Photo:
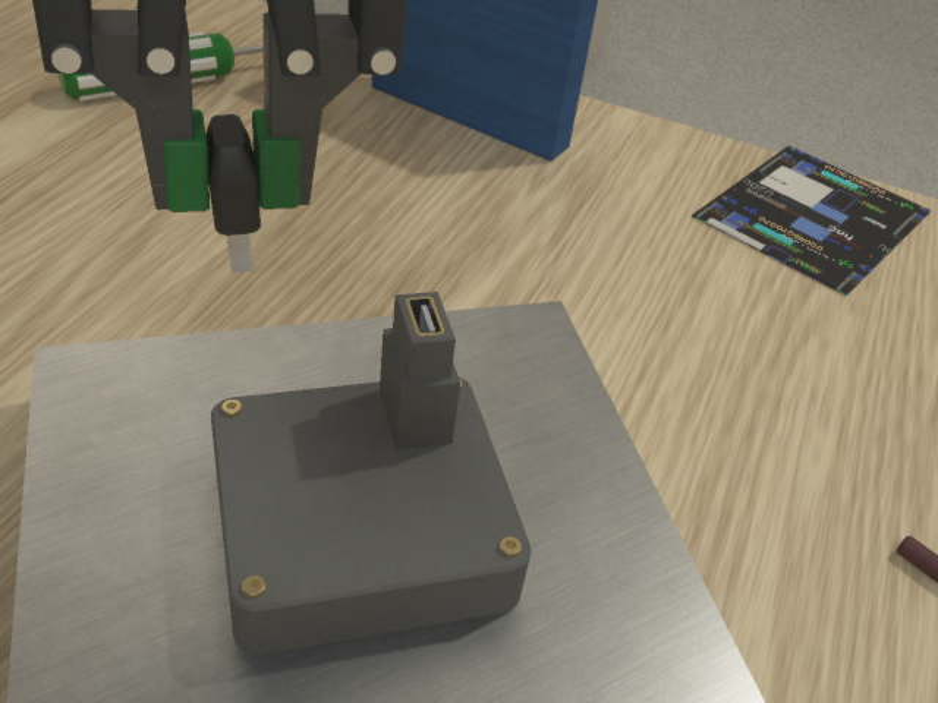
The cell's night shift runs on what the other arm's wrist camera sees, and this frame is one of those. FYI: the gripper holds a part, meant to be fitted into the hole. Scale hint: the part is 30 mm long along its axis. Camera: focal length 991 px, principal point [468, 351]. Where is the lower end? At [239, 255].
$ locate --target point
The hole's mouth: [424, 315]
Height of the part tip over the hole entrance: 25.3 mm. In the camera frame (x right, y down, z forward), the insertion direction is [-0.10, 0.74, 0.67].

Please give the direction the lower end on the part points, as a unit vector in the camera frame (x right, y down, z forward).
[-0.08, 0.72, 0.69]

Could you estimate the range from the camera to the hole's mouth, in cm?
24.1 cm

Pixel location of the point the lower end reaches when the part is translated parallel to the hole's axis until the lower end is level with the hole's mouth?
[245, 343]

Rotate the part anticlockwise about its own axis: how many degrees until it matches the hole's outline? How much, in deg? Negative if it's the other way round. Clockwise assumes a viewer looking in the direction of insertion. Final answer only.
0.0

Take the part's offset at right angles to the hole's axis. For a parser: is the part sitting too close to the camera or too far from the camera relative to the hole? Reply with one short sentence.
It is too close to the camera.

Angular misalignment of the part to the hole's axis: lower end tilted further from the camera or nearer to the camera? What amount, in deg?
further, 1.8°

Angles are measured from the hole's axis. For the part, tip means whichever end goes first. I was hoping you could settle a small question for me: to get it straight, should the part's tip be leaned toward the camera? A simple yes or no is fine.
Yes

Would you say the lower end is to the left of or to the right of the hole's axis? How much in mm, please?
left, 41.9 mm

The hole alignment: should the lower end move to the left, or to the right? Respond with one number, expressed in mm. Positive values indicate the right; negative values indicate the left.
41.9

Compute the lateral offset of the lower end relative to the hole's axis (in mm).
43.4 mm
